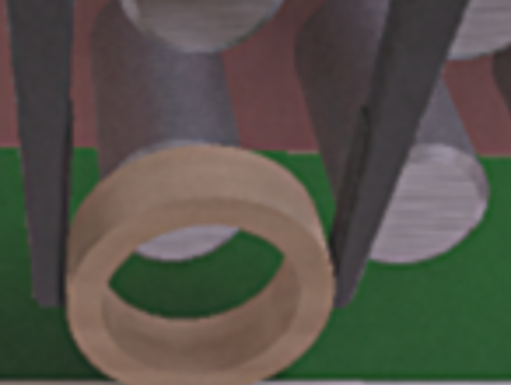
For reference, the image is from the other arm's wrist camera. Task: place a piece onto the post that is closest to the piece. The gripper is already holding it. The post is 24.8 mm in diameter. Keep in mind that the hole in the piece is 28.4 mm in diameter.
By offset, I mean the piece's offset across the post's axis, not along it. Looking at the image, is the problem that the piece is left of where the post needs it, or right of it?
It's right of it.
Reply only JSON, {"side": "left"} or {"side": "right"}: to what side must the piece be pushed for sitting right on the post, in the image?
{"side": "left"}
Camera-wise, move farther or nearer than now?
Farther
